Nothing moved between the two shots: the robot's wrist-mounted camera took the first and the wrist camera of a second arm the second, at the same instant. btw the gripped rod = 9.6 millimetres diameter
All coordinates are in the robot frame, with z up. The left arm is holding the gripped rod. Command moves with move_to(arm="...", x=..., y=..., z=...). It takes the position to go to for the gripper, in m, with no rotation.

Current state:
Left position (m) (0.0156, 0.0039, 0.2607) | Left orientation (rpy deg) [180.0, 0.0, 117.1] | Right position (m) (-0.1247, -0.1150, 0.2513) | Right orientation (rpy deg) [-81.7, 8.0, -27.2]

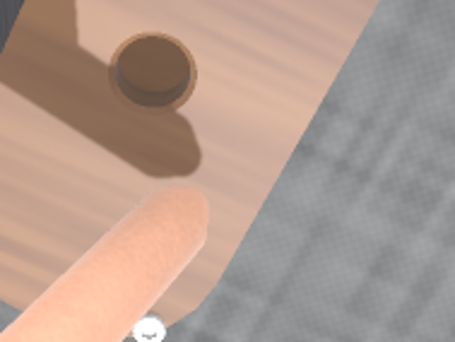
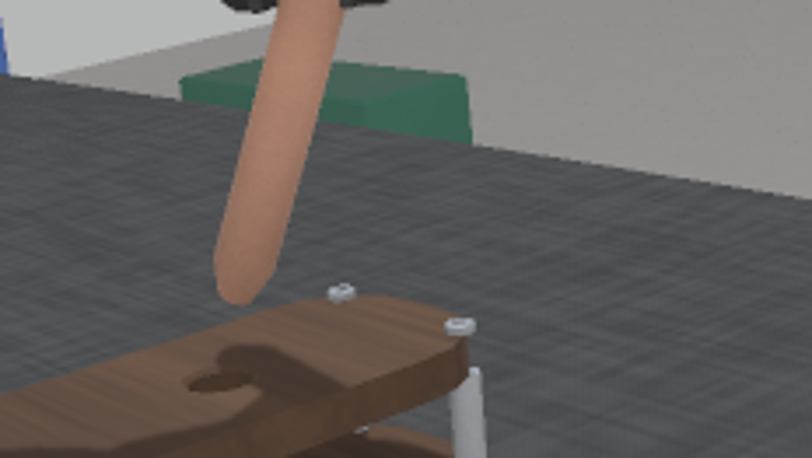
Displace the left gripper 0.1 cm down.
move_to(arm="left", x=0.0156, y=0.0039, z=0.2597)
